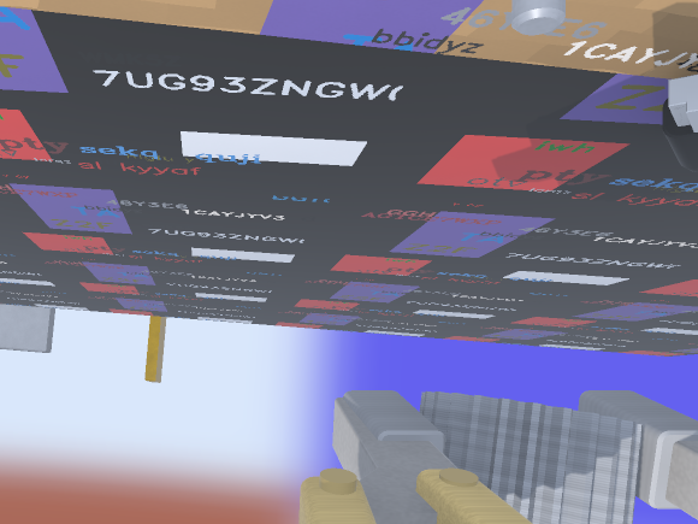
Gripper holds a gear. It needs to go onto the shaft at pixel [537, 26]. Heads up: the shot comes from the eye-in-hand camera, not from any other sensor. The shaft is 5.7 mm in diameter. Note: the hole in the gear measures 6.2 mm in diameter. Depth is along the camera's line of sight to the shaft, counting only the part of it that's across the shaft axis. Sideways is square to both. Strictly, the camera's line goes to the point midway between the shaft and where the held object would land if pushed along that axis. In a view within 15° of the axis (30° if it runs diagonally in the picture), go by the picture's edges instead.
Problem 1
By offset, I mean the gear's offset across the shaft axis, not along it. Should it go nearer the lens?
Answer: Yes

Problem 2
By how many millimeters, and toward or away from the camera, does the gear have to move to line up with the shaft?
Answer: 44.6 mm toward the camera.

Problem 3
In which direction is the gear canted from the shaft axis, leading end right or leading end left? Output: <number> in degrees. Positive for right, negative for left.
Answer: 5

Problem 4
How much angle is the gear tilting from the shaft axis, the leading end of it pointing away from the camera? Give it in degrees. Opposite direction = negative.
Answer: 3

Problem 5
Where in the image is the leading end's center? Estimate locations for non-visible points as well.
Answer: (525, 408)

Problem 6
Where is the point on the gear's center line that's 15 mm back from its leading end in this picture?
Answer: (514, 498)

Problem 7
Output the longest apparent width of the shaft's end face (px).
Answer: 40 px

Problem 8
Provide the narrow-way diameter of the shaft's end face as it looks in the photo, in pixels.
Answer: 17 px

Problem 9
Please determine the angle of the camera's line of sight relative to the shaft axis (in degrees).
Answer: 63°

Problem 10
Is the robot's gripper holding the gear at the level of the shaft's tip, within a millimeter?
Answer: No

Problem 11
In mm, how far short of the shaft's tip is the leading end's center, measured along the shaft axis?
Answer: 45.1 mm

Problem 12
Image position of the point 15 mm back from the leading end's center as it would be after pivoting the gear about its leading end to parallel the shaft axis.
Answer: (522, 499)

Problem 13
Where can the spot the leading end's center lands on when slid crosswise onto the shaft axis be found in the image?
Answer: (526, 401)

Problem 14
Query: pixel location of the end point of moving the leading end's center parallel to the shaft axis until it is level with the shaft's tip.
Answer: (532, 150)
